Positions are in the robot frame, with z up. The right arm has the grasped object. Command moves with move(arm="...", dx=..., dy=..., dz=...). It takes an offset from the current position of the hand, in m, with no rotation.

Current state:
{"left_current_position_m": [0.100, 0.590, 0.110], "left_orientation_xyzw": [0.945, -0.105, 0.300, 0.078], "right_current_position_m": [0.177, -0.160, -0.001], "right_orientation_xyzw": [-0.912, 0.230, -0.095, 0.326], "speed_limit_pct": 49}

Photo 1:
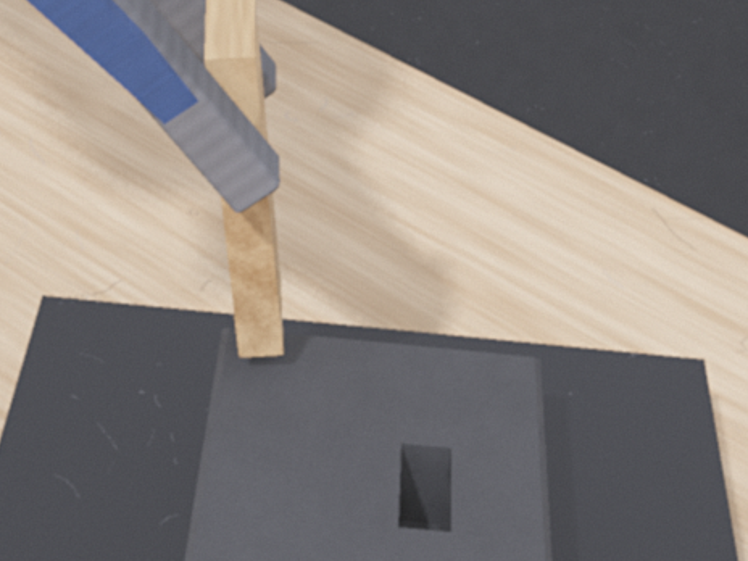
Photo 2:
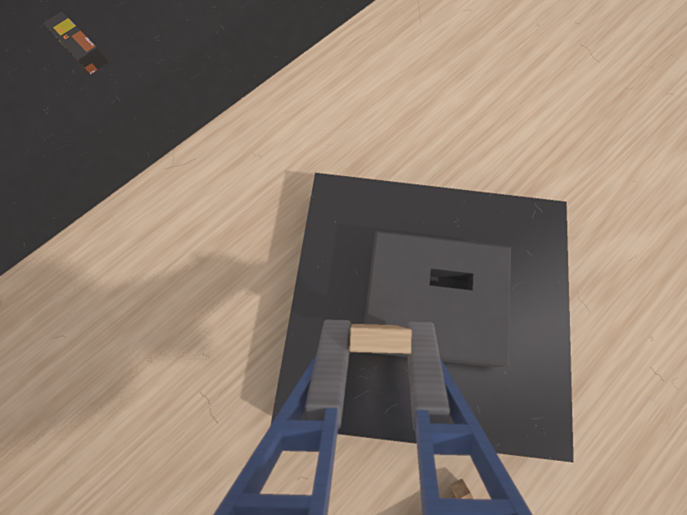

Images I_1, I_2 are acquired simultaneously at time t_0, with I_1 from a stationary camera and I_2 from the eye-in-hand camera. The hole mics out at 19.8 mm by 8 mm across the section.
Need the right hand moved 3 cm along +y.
move(arm="right", dx=0.000, dy=0.030, dz=0.000)
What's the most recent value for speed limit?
49%
